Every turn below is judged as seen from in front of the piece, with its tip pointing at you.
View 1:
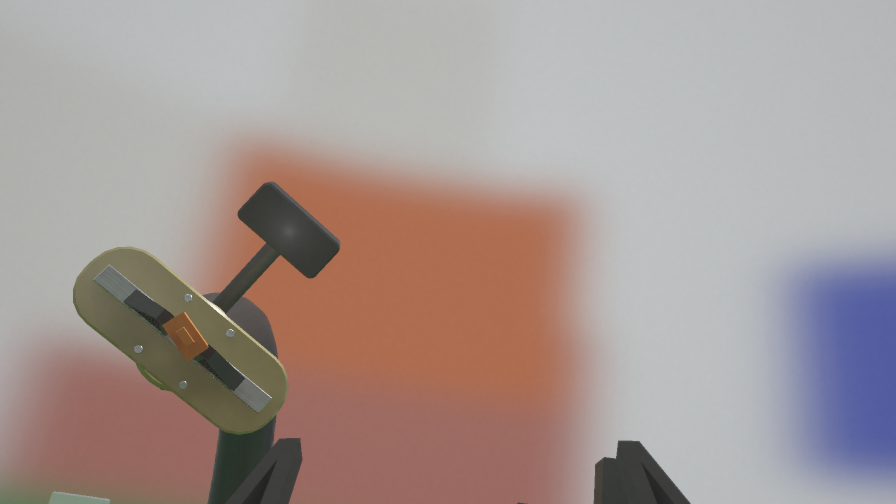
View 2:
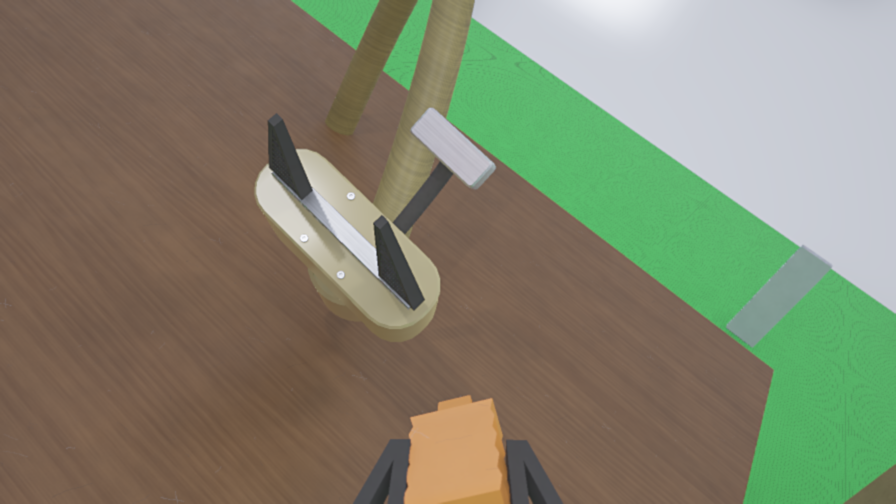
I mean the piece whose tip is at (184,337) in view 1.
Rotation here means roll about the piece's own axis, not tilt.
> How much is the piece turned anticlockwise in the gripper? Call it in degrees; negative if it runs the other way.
-14.8
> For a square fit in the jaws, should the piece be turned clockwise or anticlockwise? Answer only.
anticlockwise
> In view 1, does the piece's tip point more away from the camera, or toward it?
toward
